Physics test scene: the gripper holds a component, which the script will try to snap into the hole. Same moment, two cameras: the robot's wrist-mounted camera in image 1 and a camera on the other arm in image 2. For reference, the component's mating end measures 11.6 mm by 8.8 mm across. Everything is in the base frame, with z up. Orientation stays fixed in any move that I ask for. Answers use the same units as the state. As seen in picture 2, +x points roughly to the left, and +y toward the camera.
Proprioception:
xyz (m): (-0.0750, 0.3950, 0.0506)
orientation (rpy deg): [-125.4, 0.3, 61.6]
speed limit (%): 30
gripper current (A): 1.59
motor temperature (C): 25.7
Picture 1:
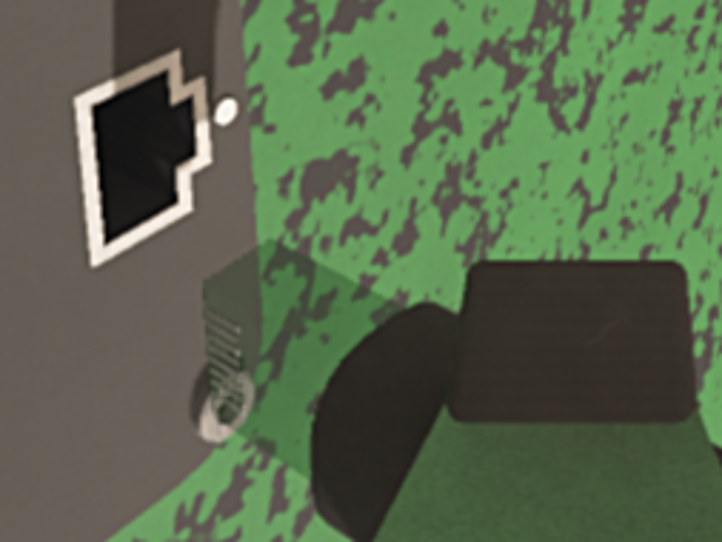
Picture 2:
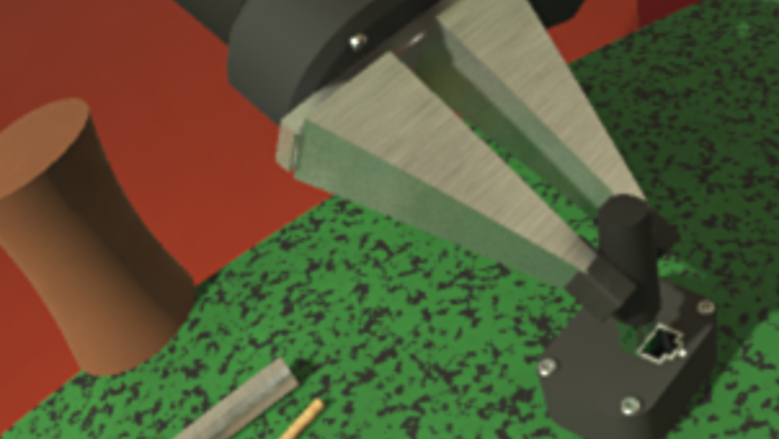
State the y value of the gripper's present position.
0.3950 m

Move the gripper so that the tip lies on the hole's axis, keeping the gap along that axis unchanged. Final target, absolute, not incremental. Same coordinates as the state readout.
(-0.0800, 0.3859, 0.0506)
